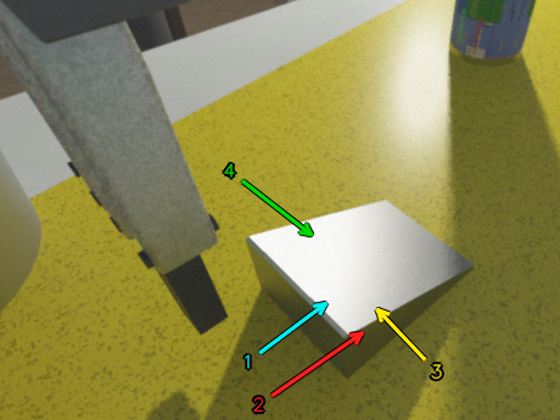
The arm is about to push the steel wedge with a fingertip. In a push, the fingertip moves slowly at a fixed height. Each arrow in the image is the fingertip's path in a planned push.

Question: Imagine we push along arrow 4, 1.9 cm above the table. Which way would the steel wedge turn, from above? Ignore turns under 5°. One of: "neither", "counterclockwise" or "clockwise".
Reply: neither

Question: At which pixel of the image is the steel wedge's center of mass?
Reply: (351, 276)

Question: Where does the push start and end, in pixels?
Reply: From (243, 181) to (311, 234)
